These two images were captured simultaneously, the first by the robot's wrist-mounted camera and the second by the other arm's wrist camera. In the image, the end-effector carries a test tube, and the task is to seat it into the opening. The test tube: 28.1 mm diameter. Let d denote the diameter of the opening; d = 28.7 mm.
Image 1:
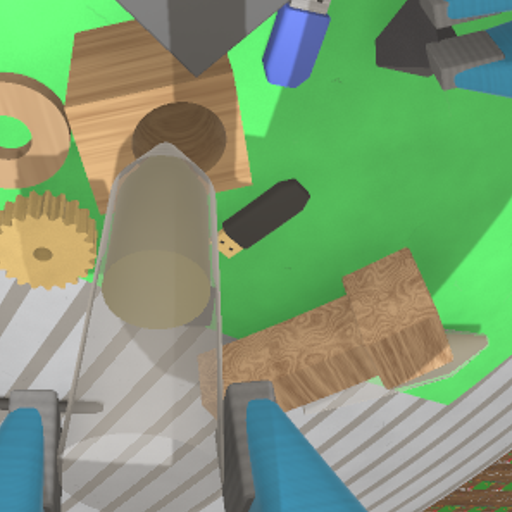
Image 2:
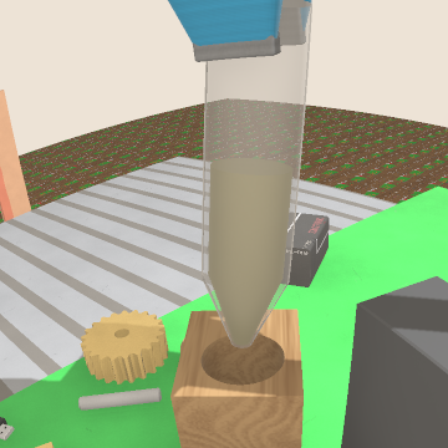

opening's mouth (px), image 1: (179, 142)
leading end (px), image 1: (165, 152)
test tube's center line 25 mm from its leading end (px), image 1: (162, 200)
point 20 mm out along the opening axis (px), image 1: (184, 183)
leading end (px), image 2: (241, 342)
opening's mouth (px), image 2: (242, 357)
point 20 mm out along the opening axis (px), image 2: (239, 307)
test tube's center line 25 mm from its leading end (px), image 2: (245, 276)
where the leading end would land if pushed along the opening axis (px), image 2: (241, 349)
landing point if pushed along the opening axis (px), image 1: (165, 147)

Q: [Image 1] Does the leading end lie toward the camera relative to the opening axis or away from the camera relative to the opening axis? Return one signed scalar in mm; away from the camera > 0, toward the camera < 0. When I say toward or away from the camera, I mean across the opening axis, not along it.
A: 0.9

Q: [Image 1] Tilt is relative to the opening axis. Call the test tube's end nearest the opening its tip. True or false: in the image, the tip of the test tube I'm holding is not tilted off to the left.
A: True

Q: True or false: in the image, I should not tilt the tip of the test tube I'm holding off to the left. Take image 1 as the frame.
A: False

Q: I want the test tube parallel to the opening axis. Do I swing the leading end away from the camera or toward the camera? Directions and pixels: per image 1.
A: toward

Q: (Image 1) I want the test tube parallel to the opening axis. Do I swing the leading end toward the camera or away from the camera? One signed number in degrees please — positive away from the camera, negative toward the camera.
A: -5.6
